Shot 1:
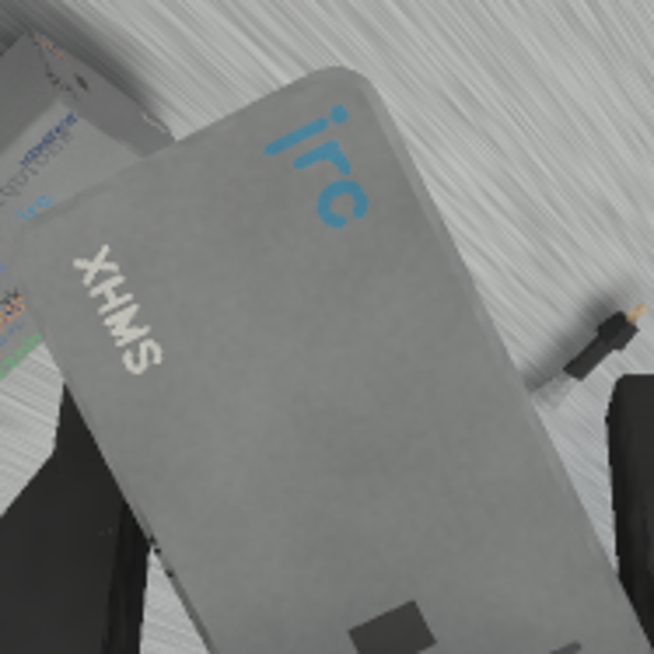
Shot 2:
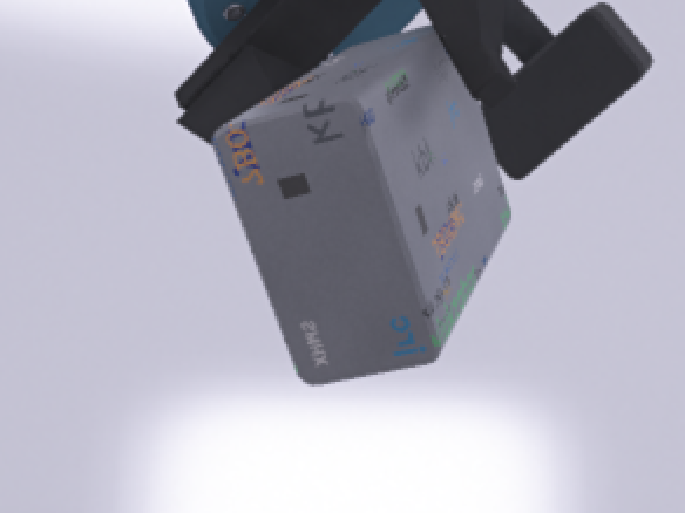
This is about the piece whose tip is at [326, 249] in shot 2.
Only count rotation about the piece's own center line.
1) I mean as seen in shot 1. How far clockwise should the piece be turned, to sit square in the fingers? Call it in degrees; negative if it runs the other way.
27
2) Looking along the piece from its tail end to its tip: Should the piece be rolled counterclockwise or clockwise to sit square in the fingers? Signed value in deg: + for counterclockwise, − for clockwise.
-27
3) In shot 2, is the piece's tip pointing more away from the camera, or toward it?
Toward
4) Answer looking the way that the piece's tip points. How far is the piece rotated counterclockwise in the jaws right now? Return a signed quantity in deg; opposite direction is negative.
27
